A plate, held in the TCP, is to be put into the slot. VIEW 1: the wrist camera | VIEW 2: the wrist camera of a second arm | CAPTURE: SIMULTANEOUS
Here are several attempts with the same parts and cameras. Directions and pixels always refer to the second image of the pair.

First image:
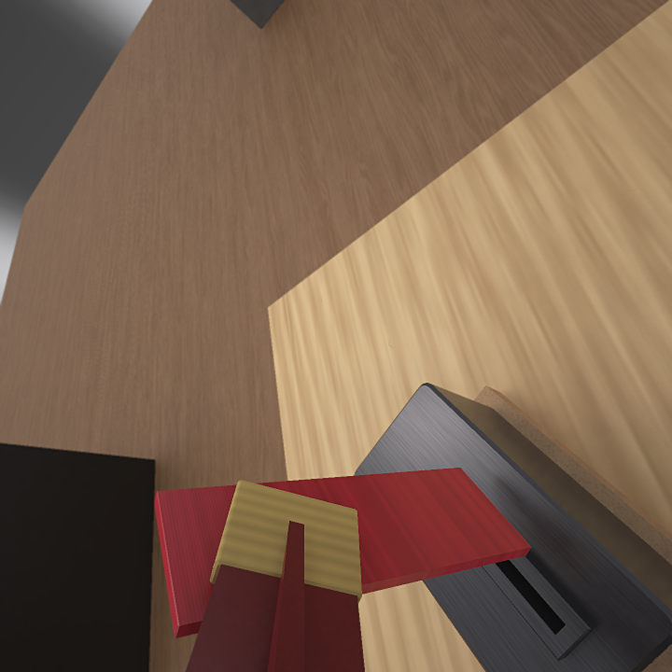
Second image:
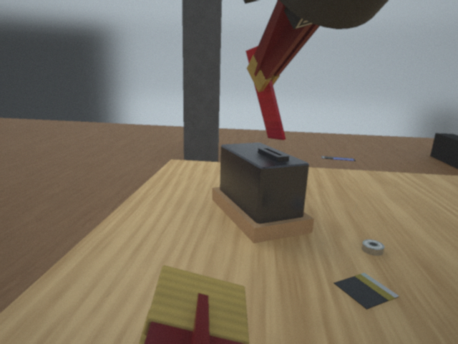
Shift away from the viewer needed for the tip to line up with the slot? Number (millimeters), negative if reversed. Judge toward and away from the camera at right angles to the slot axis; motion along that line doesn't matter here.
-17.3

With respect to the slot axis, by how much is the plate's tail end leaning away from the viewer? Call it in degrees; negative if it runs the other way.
-3.6

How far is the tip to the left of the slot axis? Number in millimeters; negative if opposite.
-2.5

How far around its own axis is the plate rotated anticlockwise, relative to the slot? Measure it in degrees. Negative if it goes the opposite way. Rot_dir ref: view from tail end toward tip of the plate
+1.6

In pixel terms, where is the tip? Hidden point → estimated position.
(276, 138)

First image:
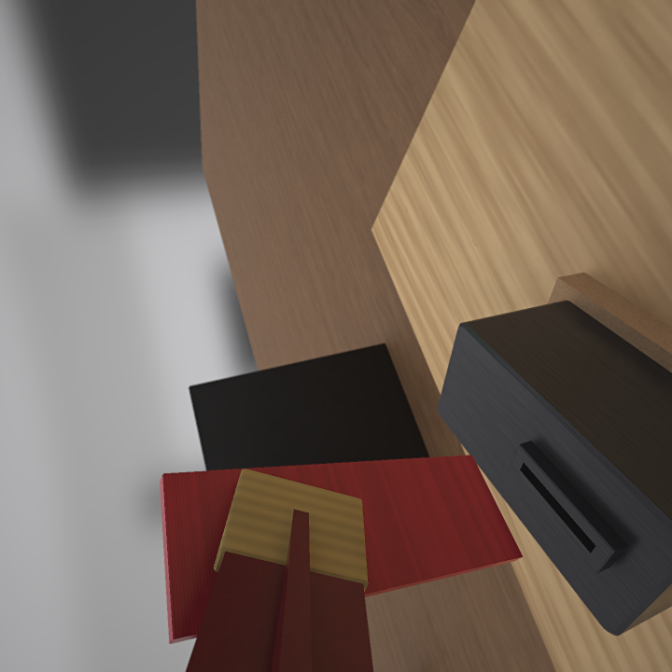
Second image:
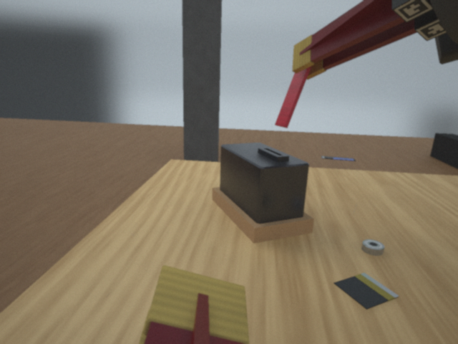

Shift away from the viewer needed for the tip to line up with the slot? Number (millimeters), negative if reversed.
-6.5

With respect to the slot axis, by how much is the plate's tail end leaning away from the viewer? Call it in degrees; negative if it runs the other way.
+10.5

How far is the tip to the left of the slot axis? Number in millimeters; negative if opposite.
-5.2

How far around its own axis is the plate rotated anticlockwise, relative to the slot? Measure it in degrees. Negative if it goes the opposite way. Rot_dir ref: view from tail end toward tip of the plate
-13.9

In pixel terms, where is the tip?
(280, 126)

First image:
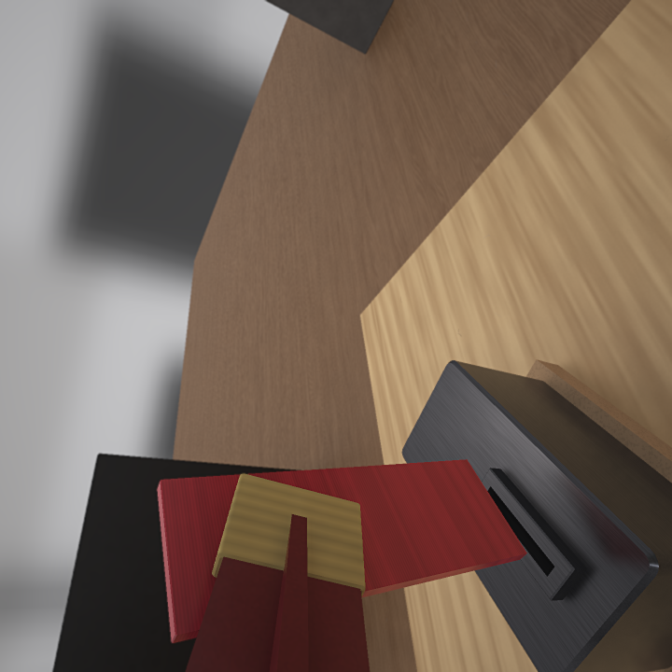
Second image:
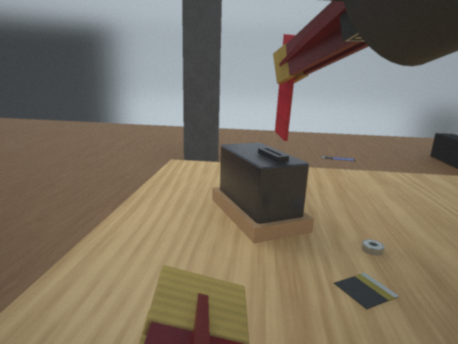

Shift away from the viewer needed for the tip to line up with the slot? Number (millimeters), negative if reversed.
-4.0

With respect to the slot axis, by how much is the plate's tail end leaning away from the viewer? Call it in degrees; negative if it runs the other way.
-8.1

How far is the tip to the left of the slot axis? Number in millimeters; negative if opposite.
-6.0

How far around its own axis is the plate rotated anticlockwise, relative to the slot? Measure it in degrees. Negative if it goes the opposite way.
-12.2

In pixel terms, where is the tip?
(280, 136)
